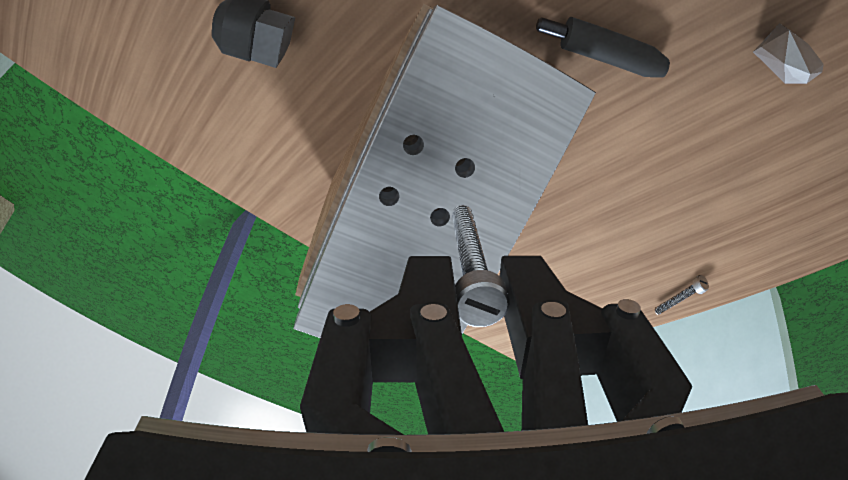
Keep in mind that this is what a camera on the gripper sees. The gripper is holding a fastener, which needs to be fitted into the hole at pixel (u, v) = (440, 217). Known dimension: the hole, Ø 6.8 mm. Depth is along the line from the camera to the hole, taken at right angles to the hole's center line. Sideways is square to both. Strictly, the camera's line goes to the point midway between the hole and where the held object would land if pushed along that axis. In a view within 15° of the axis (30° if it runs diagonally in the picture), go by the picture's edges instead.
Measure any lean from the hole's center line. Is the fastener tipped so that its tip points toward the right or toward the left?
Its tip points toward the right.

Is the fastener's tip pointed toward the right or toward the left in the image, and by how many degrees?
Toward the right, 7°

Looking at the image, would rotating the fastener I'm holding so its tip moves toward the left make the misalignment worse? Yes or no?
No

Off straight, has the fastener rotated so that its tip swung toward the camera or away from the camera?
Toward the camera

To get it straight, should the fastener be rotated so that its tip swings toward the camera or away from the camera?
Away from the camera

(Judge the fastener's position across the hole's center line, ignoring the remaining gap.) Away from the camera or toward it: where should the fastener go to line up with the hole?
Away from it

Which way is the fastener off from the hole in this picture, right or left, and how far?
Right, 6.6 mm

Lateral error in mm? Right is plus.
6.6 mm

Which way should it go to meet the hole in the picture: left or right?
Left
